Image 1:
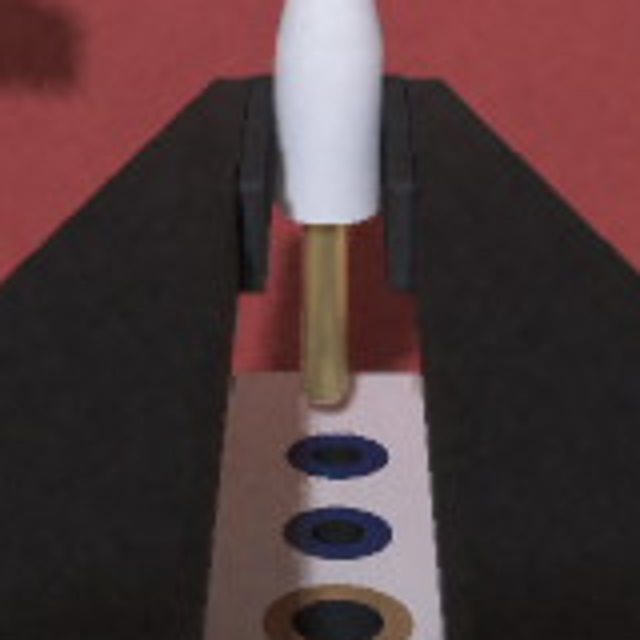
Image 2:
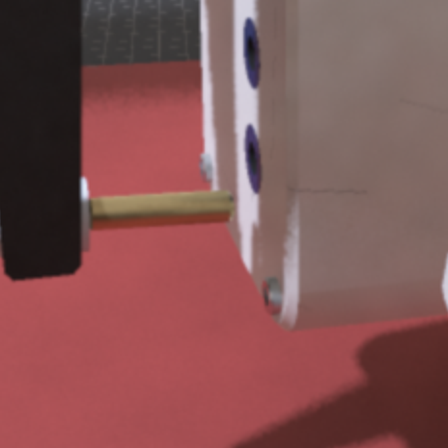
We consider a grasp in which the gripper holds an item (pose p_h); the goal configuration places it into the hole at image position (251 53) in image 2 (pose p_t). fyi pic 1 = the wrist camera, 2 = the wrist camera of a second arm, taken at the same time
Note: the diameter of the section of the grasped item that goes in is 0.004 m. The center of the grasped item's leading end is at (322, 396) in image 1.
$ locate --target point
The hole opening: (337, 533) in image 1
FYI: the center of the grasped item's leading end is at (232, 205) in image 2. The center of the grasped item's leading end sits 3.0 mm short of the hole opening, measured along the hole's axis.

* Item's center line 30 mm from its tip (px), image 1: (328, 70)
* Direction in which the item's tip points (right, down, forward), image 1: [-0.02, 0.94, 0.34]
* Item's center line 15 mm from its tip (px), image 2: (111, 213)
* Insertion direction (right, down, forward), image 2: [0.99, -0.08, 0.10]
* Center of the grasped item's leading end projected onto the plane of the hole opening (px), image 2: (256, 203)
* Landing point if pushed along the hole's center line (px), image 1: (321, 427)
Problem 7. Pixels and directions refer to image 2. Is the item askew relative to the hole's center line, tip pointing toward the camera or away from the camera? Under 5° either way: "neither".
neither
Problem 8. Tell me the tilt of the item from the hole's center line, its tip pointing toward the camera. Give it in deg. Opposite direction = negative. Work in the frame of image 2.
-1
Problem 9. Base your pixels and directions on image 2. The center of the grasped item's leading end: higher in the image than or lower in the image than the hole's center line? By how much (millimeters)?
Lower, 18 mm
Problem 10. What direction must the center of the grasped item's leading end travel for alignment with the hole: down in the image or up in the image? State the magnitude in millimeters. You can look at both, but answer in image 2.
Up, 18 mm
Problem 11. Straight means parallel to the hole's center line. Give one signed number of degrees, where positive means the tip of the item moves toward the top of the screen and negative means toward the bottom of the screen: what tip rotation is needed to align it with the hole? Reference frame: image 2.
2
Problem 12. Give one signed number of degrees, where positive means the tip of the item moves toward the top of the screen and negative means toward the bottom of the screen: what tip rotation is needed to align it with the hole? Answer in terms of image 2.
2
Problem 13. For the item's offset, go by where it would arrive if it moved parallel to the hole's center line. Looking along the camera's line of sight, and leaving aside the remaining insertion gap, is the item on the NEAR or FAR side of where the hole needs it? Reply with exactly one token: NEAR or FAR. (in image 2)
FAR
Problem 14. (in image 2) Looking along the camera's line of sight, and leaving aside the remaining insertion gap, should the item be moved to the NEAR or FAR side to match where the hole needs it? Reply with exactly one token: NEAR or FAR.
NEAR
